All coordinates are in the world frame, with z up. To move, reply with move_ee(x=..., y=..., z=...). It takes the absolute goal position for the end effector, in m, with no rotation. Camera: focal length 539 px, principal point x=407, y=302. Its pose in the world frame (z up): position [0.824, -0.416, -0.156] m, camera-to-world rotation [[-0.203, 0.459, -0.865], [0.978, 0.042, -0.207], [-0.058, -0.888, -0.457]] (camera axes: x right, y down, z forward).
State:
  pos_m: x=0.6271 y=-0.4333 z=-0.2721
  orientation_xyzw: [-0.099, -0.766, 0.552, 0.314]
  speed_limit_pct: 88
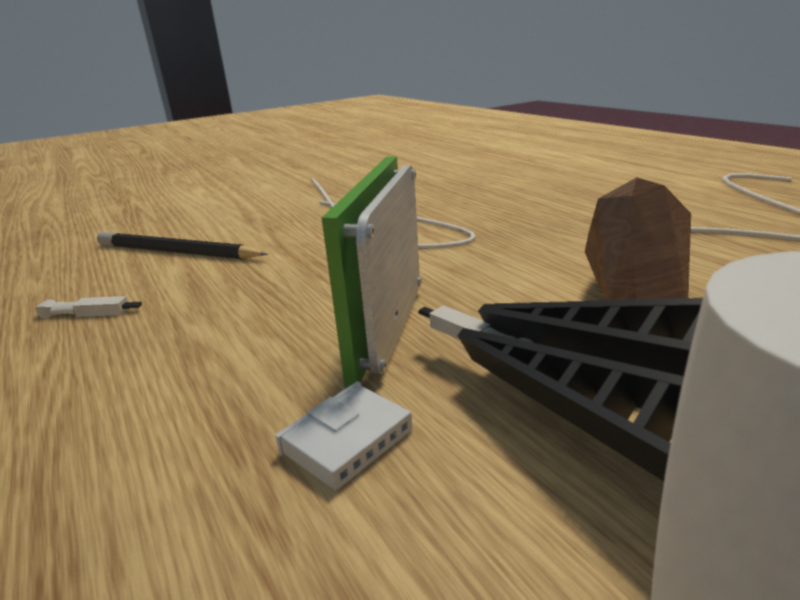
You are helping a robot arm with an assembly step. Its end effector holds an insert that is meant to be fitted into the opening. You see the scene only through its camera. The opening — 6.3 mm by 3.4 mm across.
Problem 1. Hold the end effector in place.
move_ee(x=0.6271, y=-0.4333, z=-0.2721)
